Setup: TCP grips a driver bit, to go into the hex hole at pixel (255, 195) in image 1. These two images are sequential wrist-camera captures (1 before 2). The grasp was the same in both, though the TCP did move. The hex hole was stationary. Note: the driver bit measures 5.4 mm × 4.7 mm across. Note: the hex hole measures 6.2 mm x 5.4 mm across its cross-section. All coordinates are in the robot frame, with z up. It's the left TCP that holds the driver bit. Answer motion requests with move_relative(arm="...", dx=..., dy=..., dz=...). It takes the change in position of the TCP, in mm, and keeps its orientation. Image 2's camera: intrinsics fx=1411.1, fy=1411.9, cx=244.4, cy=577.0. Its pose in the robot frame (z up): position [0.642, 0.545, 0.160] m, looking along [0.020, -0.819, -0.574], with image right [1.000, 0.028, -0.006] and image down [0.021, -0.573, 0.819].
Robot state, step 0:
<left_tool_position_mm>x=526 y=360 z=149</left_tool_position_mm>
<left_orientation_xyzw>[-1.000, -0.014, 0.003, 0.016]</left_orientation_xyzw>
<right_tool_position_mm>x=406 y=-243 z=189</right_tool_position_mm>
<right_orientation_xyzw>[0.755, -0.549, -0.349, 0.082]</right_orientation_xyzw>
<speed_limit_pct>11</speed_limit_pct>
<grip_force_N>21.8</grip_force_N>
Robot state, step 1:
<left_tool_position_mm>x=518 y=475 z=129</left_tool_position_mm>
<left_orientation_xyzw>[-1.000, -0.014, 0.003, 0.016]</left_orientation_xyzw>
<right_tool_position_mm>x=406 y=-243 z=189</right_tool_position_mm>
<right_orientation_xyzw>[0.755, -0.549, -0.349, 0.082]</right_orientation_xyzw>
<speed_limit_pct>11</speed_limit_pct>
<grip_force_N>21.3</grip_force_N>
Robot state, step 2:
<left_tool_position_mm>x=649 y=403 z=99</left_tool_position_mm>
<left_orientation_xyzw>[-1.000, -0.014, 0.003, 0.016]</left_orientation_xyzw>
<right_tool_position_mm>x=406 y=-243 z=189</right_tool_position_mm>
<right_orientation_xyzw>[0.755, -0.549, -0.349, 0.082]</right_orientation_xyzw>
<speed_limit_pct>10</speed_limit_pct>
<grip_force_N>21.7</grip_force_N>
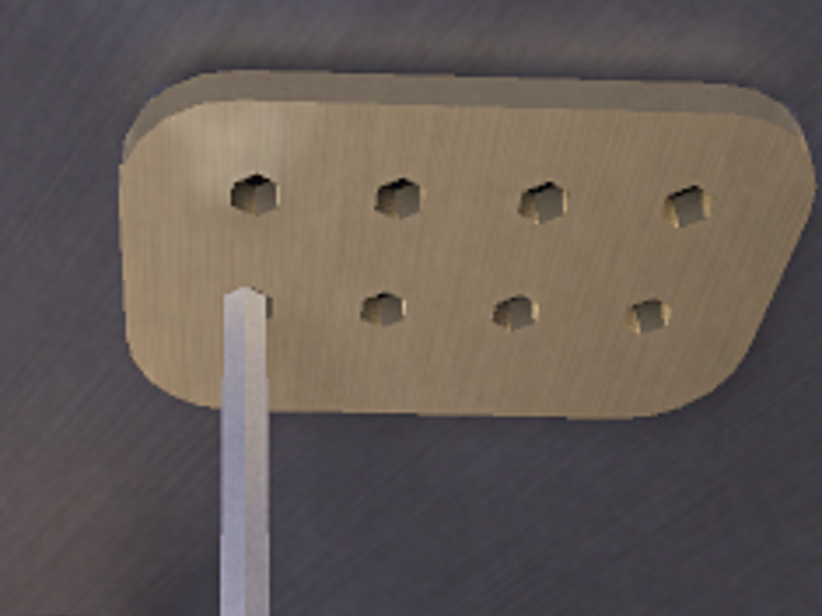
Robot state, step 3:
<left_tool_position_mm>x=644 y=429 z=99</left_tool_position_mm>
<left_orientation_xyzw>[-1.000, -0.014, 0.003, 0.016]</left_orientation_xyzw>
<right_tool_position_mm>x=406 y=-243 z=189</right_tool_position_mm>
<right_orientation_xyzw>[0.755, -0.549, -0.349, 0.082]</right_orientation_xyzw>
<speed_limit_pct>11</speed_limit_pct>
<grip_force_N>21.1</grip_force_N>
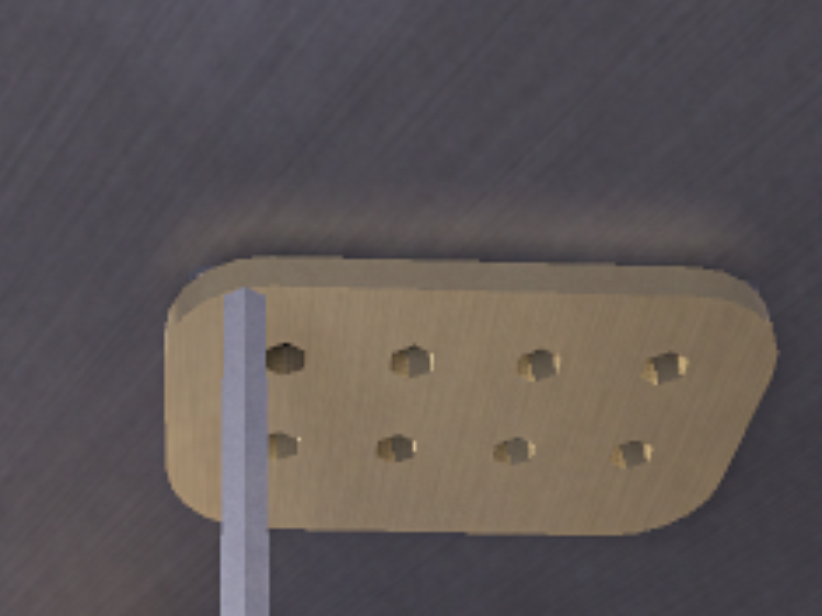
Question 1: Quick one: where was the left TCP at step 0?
x=526 y=360 z=149
